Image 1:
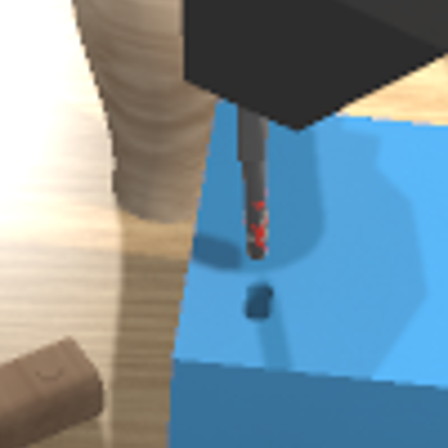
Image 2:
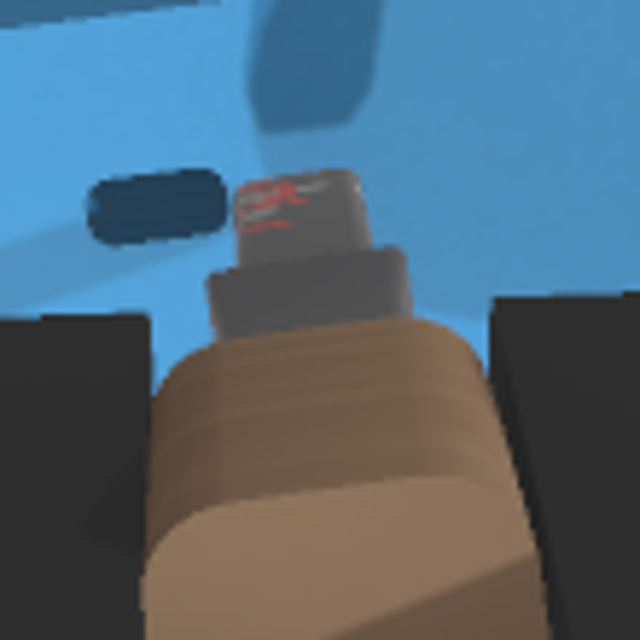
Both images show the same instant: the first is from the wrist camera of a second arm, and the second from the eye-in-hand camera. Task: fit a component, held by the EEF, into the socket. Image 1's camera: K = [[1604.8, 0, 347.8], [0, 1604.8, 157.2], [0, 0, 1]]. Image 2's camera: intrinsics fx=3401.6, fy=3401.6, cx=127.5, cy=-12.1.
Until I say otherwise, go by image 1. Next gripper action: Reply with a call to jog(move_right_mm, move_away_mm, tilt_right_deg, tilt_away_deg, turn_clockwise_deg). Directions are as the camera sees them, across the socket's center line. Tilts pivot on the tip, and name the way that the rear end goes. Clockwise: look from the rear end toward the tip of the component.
jog(0.6, -5.9, 6, -1, 1)
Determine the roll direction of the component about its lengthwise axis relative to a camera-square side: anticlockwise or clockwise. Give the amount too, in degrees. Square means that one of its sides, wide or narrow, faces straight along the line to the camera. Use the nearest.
Hard to tell from this view: somewhere between 27 degrees clockwise and 5 degrees anticlockwise. A closer look or another angle would help.
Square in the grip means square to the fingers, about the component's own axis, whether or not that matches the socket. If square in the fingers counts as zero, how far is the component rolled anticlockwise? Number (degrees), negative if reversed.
6
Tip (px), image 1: (257, 248)
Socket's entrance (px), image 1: (258, 301)
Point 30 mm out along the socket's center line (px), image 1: (279, 93)
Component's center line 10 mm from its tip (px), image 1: (255, 181)
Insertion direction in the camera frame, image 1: [-0.11, 0.77, 0.63]
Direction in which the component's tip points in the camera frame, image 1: [0.00, 0.78, 0.62]
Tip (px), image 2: (297, 194)
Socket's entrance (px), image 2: (157, 207)
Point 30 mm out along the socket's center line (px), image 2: (146, 517)
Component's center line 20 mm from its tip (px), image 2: (313, 331)
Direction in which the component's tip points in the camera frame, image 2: [0.02, -0.18, 0.98]
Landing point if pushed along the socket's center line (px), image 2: (296, 172)
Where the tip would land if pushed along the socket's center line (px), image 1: (256, 265)
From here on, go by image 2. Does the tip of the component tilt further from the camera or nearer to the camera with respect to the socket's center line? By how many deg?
6 degrees further
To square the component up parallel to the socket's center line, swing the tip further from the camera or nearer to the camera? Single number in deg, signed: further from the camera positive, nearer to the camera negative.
-6
